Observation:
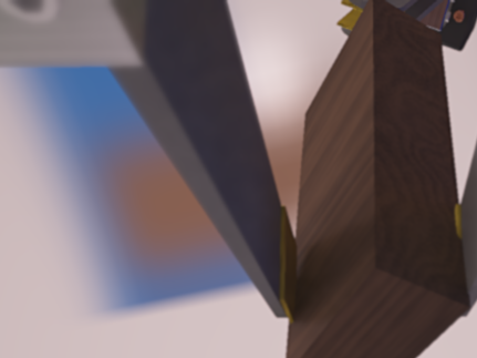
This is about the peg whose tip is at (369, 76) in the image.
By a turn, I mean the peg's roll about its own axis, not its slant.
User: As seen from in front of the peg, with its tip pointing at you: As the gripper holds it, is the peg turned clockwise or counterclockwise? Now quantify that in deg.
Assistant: 30.7° counterclockwise
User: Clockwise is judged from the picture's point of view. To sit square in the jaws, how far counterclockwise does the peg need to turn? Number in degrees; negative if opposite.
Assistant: 30.7
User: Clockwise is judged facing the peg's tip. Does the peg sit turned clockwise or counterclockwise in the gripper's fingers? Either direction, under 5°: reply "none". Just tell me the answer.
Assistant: counterclockwise
